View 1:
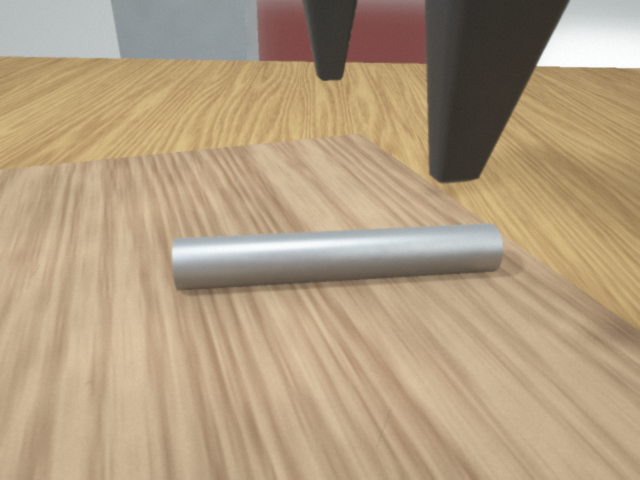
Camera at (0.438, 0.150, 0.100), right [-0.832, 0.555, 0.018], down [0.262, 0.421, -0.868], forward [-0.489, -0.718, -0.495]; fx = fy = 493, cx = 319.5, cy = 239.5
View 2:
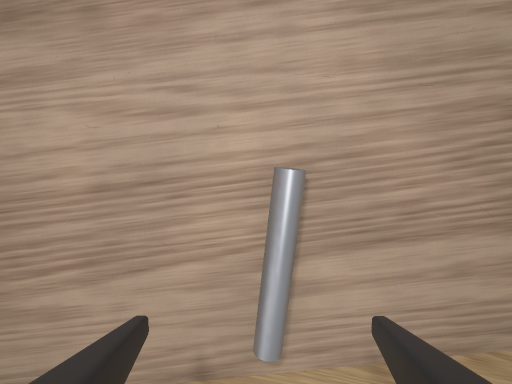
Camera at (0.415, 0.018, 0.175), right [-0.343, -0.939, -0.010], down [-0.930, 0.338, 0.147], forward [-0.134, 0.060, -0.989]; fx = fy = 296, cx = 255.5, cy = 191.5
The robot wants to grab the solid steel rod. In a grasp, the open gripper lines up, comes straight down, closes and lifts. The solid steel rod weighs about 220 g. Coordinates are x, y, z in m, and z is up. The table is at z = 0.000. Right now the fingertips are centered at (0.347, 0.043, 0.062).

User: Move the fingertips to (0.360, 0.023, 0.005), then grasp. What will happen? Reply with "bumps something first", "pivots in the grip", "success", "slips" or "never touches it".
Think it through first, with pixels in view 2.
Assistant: Open fingertips: (205, 238) and (360, 238)
Their height above the table: 0.005 m
Way in: clear.
The fingers overlap it by 0.013 m from their tips.
Width at the pads: 0.018 m
Once gripped, the pads press on it about 5° from head-on.
Weight: about 220 g
Center of mass: (278, 264), 0.015 m horizontally from the middle of where it's gripped
The pads can hold that.
Answer: success

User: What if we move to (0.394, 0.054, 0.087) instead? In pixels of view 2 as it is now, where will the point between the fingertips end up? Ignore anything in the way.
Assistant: (171, 251)

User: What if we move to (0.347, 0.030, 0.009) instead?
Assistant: (279, 264)

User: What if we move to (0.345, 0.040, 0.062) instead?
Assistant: (266, 327)

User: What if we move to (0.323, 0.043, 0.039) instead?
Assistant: (275, 338)

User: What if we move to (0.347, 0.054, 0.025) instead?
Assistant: (239, 291)

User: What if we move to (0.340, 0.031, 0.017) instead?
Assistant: (282, 282)
